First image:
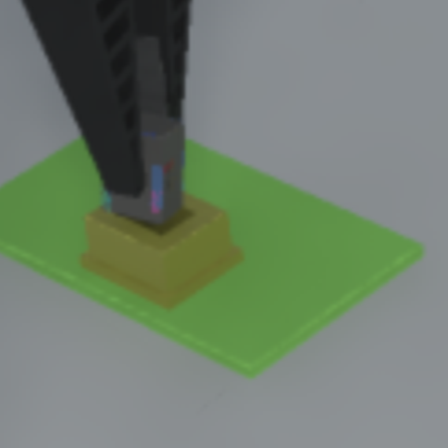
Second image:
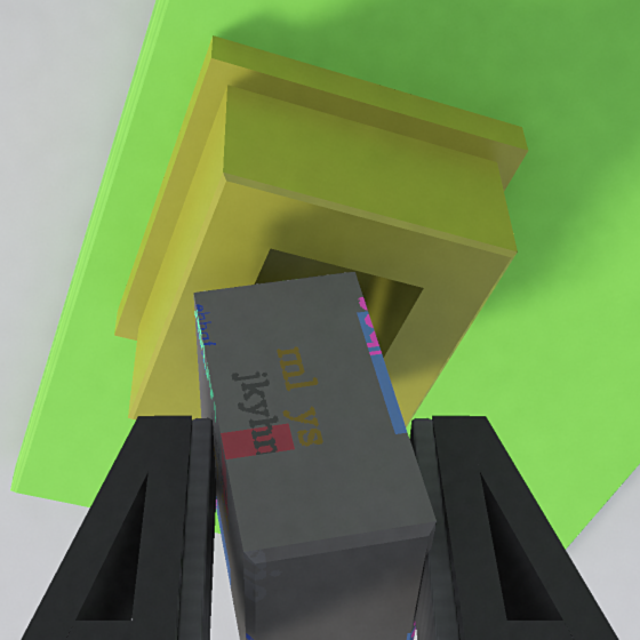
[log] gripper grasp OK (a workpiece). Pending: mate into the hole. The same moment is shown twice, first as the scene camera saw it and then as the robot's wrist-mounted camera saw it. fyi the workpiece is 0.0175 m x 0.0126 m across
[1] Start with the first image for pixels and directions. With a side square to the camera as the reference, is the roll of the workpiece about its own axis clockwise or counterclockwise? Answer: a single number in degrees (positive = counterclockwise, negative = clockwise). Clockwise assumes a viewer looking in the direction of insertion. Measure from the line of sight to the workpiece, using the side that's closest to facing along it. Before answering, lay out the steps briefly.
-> Across its leading end, its midline runs from (114, 202) to (170, 216)
Square to the camera, that would run from (111, 208) to (173, 210)
So it's rolled about 26° clockwise
So: -26

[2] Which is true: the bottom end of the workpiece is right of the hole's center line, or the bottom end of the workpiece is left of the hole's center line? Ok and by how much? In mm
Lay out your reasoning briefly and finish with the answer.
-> Leading end at (142, 209), hole at (155, 213)
Gap along the axis ≈ 2.7 mm
Pushed straight in, it lands at (143, 218)
Its miss has a component of 12.2 px left
Scale that way ≈ 3.81 px/mm
Offset = 12.2 / 3.81 = 3.2 mm
So: Left, 3.2 mm

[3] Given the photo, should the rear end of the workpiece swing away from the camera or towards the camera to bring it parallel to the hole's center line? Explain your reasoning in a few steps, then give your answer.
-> Leading end at (142, 209)
20 mm back along its center line: (143, 137)
If it were straight, that would be at (132, 142)
The difference has a component of 5.3 px away from the camera
At about 2.1 px/mm, that's 5.3 / 2.1 = 2.5 mm
Its rear end leans asin(2.5 / 20) = 7° that way, so its leading end points towards the camera
So: Towards

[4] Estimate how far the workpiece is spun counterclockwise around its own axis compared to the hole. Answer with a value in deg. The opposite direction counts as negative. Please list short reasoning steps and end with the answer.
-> Across its leading end, its midline runs from (114, 202) to (170, 216)
Matched to the hole, that would run from (120, 199) to (164, 219)
So it's rolled about 19° counterclockwise
So: 19

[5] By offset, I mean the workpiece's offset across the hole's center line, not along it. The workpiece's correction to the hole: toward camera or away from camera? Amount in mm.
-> Away from camera, 1.7 mm.

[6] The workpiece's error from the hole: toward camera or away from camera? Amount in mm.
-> Toward camera, 1.7 mm.

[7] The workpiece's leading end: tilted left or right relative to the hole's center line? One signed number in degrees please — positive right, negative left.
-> -9

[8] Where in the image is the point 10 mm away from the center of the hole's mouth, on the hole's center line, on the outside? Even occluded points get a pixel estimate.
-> (150, 180)

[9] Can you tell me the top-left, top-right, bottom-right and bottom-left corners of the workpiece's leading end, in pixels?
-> (104, 210), (124, 194), (179, 208), (160, 224)

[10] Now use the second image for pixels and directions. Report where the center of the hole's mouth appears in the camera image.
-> (309, 343)

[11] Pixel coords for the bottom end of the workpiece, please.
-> (272, 350)

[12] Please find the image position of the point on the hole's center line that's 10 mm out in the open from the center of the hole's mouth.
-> (312, 433)

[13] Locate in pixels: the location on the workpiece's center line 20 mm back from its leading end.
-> (324, 561)

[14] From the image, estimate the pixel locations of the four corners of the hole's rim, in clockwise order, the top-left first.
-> (270, 248), (424, 288), (344, 426), (205, 394)

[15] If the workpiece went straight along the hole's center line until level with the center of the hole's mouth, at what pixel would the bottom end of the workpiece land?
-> (272, 327)

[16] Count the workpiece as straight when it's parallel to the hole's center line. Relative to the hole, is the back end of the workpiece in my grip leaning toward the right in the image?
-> Yes

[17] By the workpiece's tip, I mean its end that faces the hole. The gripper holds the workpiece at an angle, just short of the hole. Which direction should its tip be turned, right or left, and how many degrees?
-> Right, 10 degrees
